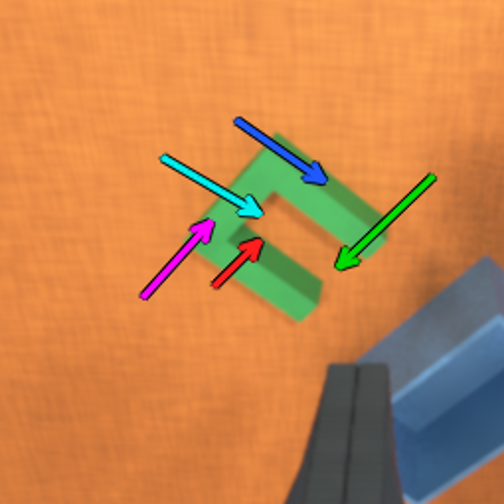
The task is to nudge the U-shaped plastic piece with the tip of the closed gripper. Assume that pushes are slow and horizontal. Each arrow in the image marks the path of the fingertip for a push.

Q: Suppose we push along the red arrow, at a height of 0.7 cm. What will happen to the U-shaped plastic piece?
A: It slides along with almost no turn.
